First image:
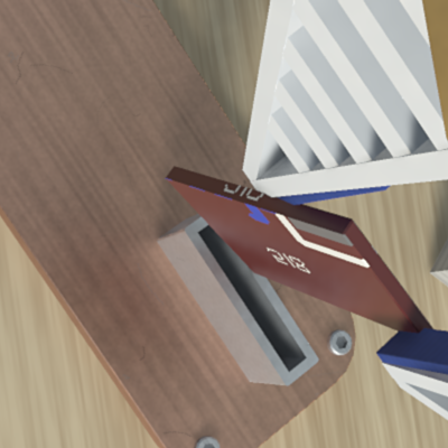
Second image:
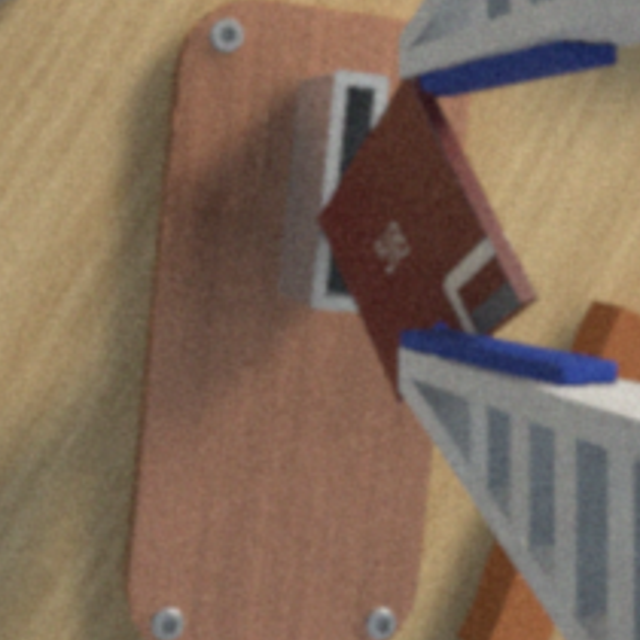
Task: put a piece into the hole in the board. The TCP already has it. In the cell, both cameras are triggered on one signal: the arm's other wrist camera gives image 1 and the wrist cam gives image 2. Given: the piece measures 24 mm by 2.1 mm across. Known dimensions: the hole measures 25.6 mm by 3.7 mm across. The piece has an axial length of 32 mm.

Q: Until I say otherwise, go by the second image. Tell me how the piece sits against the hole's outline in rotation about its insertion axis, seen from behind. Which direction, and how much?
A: Counterclockwise, 21 degrees
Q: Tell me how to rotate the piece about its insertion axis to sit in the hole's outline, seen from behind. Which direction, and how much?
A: Clockwise, 21 degrees
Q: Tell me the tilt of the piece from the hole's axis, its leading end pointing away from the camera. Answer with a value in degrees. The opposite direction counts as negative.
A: 10
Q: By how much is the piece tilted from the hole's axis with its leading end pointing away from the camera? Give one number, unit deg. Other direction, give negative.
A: 10
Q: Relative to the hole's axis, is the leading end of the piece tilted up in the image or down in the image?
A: down
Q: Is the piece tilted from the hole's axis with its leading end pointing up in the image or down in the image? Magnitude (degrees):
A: down, 27°
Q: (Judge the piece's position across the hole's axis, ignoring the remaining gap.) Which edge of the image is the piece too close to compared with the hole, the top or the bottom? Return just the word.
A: bottom
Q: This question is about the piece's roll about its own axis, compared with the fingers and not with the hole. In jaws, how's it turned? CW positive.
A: -16°
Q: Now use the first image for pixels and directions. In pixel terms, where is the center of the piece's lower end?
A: [215, 222]
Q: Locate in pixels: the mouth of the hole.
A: [253, 296]
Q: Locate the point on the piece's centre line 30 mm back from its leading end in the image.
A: [379, 280]
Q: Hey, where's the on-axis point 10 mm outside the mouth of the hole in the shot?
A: [281, 292]
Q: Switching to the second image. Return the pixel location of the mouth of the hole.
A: [350, 192]
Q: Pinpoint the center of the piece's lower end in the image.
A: [363, 306]
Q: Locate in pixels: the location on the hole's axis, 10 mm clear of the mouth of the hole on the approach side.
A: [382, 195]
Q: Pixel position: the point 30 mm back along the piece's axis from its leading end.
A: [461, 192]
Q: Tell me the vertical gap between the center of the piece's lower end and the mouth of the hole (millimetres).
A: 5.7 mm
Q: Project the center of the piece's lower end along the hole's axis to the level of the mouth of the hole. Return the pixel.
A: [345, 299]
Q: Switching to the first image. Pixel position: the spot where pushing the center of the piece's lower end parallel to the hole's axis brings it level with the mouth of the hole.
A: [201, 227]
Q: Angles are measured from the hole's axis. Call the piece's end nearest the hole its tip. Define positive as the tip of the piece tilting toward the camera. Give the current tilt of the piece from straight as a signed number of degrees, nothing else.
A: 16
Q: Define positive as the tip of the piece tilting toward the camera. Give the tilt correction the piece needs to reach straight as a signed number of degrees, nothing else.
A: -16
